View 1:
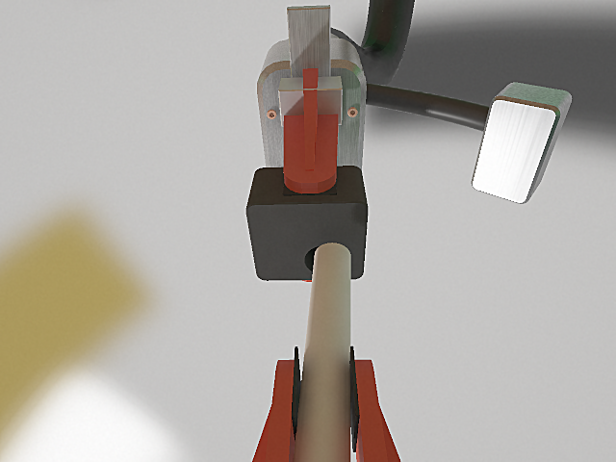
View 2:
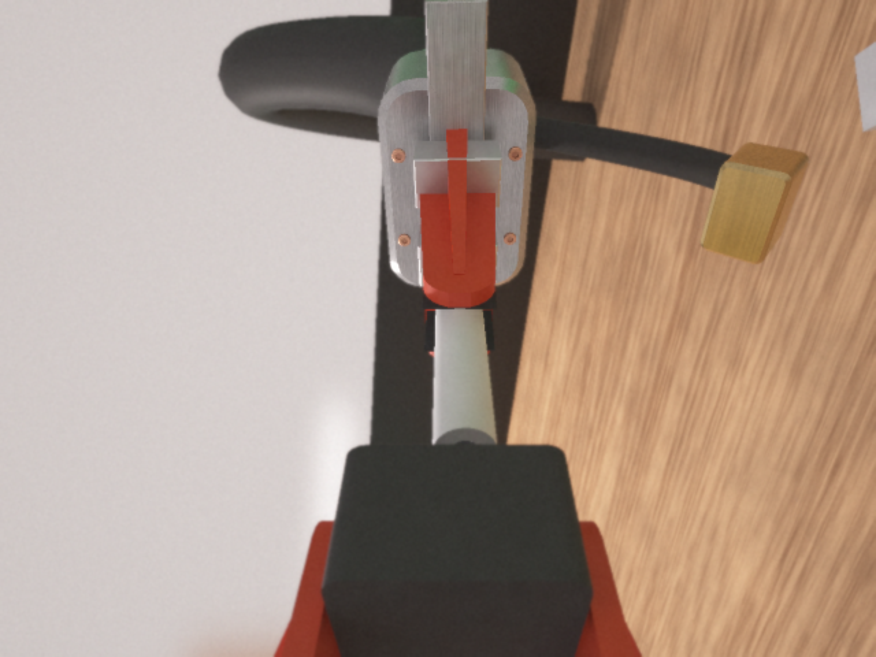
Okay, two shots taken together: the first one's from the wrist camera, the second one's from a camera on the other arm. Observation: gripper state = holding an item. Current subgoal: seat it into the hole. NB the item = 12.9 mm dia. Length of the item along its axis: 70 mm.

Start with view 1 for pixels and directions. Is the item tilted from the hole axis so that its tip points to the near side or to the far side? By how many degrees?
Near side, 1 deg

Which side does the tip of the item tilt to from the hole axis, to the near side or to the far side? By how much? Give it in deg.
Near side, 1 deg

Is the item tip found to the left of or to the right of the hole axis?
Right

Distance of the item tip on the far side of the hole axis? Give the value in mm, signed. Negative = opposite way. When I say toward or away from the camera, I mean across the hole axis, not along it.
-10

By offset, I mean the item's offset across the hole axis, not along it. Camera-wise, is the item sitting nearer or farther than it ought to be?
nearer

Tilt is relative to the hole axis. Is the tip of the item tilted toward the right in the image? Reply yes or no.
yes

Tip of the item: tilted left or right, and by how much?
Right by 4°
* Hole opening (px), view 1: (324, 260)
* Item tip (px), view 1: (332, 256)
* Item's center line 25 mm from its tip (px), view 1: (329, 312)
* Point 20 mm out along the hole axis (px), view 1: (325, 300)
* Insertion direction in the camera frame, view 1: [0.02, -0.63, 0.77]
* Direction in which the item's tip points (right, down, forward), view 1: [0.08, -0.64, 0.76]
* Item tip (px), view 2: (465, 451)
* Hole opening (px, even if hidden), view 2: (413, 496)
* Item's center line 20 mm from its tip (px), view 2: (462, 385)
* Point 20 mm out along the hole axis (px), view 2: (418, 418)
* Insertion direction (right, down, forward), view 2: [-0.02, 0.62, -0.78]
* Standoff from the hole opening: 8 mm
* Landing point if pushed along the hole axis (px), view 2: (465, 486)
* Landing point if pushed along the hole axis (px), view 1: (331, 240)

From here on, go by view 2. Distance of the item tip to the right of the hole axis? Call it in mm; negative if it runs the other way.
+10

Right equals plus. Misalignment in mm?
10 mm
